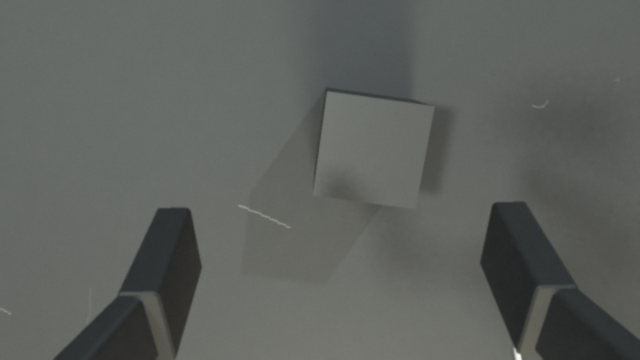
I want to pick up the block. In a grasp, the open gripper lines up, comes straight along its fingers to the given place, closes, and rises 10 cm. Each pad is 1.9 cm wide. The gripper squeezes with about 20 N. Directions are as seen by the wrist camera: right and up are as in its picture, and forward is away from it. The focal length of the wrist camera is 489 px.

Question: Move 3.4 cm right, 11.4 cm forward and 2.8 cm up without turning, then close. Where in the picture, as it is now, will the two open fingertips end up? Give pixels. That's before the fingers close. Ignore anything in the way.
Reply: (321, 155) and (475, 153)

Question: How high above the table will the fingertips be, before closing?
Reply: 3.8 cm

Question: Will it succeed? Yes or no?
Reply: No

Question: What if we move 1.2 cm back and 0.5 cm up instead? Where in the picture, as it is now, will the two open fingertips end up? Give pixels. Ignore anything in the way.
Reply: (184, 223) and (502, 217)

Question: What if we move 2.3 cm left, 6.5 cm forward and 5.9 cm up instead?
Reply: (181, 73) and (373, 70)

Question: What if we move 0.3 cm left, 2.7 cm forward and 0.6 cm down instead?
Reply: (207, 247) and (446, 243)
